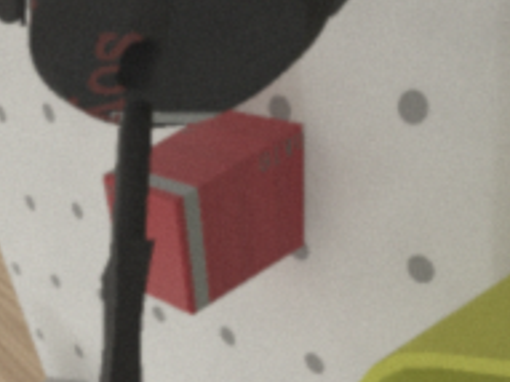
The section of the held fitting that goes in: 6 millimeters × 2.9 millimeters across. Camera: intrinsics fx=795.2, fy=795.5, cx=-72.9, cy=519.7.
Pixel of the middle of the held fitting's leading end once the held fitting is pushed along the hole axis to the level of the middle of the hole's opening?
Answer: [135, 91]
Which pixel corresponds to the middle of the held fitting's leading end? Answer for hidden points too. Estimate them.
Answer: [135, 118]
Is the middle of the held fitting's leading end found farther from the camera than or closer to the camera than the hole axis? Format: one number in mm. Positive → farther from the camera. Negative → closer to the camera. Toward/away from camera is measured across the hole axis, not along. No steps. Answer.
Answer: 3.7
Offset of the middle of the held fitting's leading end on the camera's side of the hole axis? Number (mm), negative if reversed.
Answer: -3.7
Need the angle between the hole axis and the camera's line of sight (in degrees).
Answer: 54
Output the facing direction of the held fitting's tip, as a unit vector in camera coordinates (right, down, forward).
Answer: [0.09, -0.99, 0.10]
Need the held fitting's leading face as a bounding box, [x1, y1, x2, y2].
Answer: [117, 99, 154, 136]
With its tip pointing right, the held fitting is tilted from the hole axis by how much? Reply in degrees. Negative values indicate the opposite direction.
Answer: 3
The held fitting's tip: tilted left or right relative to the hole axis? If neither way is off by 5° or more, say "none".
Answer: none
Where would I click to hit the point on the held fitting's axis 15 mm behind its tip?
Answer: [126, 263]
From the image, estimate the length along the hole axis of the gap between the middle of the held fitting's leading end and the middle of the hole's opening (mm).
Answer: 2.9
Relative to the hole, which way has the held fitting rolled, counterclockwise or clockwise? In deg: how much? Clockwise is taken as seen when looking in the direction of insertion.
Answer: 0°
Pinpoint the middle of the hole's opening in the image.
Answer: [139, 65]
